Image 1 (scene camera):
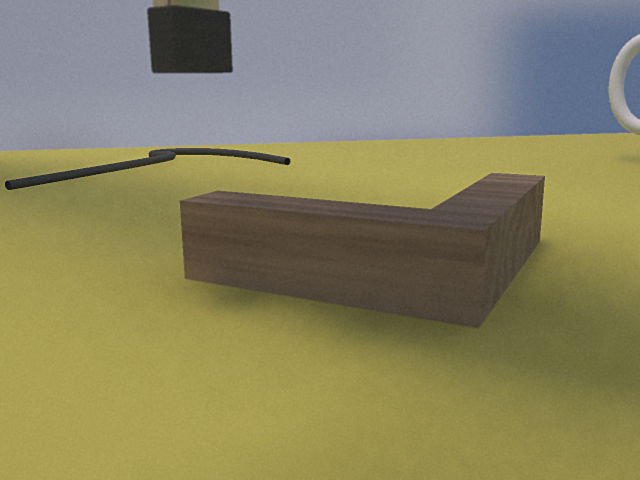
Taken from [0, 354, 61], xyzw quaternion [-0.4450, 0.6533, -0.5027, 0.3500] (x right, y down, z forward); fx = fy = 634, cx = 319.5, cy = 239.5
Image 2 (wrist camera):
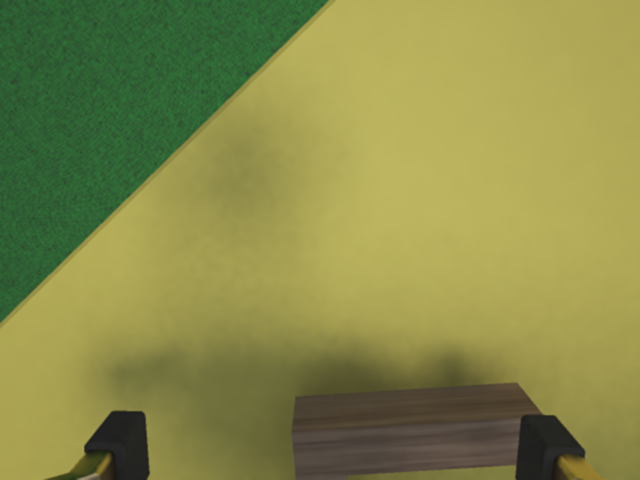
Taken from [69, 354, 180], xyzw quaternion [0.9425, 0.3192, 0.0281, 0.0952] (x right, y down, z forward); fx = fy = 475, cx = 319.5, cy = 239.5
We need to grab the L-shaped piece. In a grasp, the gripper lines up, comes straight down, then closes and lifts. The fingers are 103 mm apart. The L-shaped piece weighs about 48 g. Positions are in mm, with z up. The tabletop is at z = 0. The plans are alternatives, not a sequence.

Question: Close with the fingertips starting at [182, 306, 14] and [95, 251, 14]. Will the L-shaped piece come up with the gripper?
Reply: No.

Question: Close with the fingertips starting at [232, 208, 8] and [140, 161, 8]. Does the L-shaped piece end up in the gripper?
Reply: No

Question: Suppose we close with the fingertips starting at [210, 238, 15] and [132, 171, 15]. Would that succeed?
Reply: Yes
